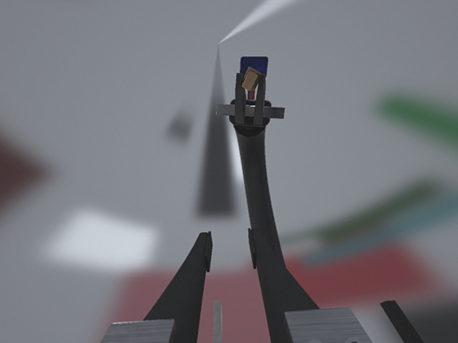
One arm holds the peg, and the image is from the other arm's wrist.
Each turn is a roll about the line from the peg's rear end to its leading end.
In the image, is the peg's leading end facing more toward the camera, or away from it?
toward
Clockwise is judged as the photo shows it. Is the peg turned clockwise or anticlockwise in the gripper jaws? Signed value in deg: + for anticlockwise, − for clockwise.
-24
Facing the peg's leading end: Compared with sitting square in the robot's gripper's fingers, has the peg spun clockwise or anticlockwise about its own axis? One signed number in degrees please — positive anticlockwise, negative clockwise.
-24
